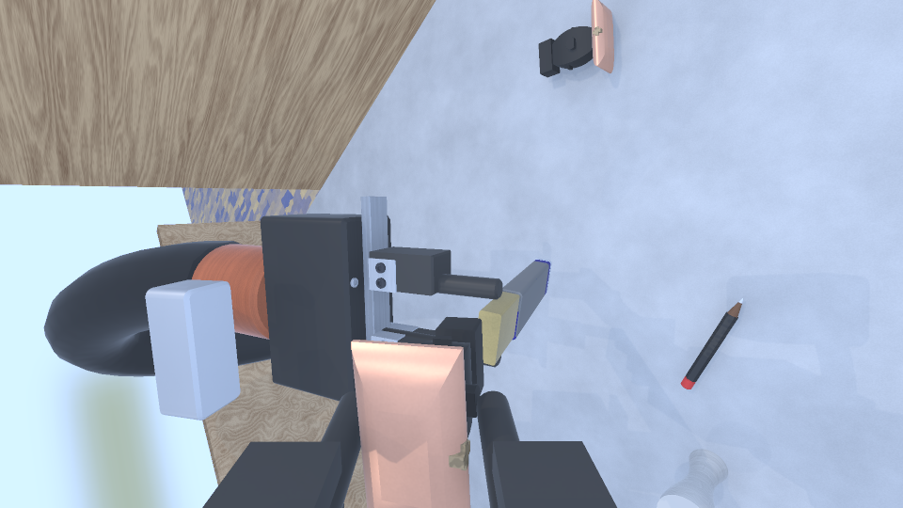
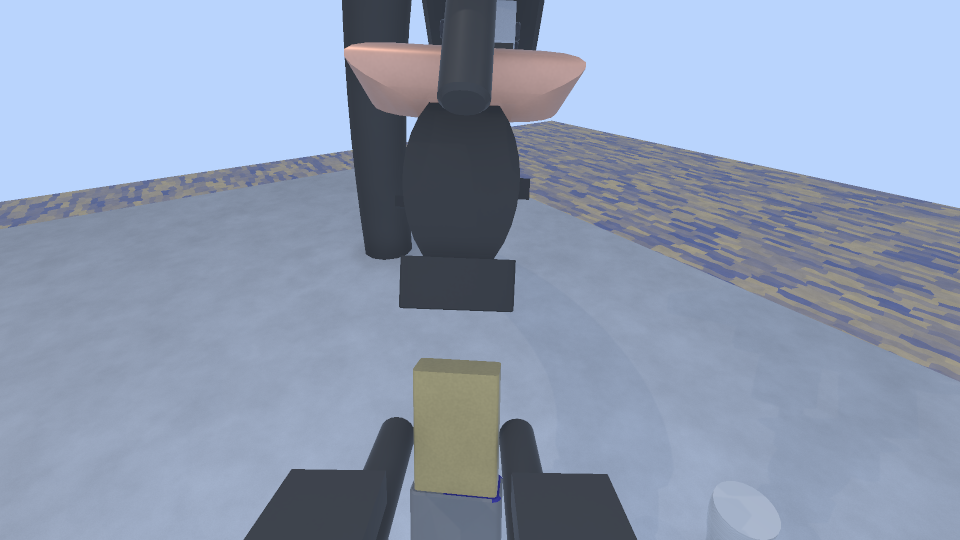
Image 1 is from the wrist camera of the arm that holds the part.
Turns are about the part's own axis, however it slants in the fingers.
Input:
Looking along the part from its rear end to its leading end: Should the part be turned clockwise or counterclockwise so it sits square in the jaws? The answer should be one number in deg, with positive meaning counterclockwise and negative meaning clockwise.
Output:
-3.1
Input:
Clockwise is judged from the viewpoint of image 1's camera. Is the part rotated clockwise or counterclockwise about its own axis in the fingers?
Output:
counterclockwise
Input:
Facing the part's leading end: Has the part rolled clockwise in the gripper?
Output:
yes
